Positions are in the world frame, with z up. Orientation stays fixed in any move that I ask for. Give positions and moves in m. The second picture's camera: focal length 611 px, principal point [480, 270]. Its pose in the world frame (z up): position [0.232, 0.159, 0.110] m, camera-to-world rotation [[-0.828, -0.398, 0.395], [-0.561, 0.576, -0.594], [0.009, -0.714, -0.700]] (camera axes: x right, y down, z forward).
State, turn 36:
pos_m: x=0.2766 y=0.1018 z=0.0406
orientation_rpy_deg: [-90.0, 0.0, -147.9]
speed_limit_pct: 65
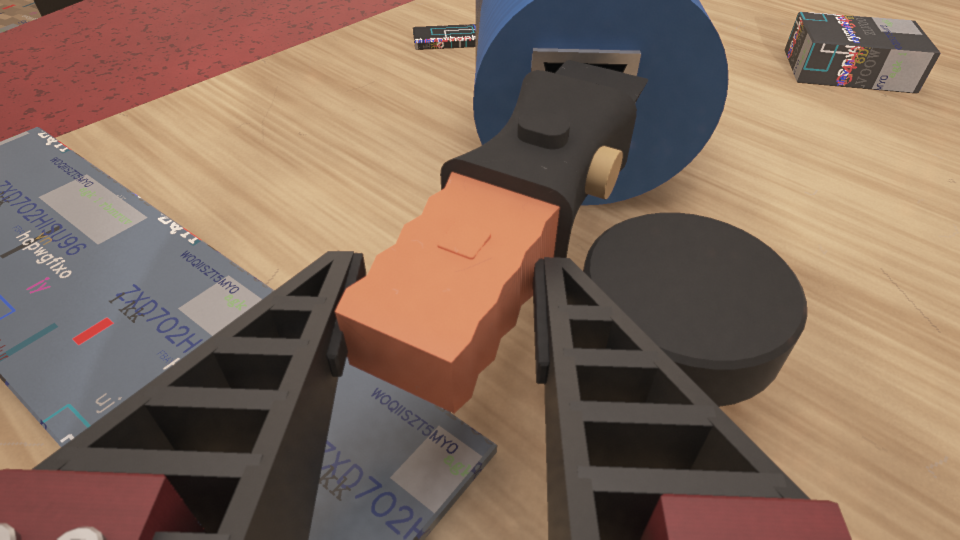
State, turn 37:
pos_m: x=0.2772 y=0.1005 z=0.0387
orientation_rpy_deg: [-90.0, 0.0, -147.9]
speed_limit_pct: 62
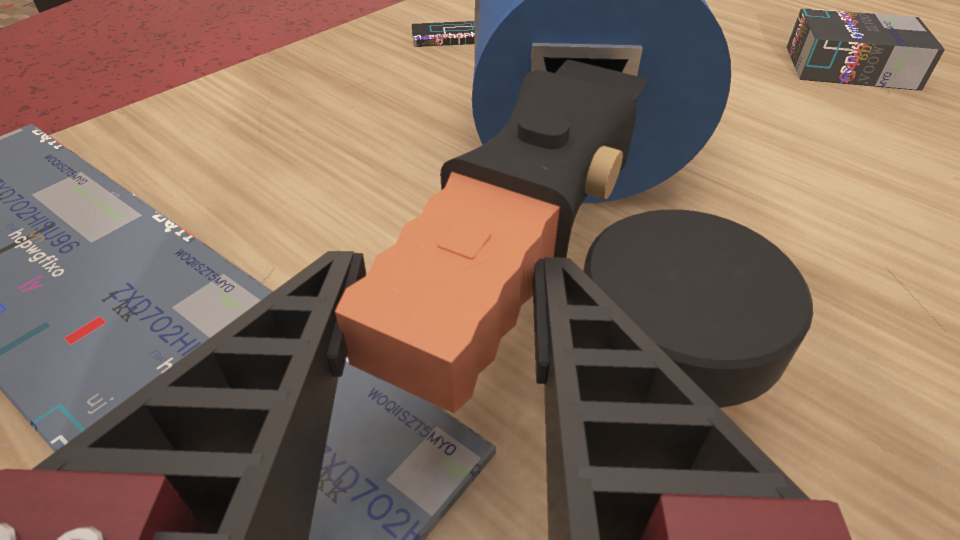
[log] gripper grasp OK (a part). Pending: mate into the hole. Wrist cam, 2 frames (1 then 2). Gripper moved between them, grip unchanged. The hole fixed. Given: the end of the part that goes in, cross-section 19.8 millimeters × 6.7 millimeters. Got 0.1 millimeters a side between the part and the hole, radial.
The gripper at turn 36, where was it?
x=0.2766 y=0.1018 z=0.0406
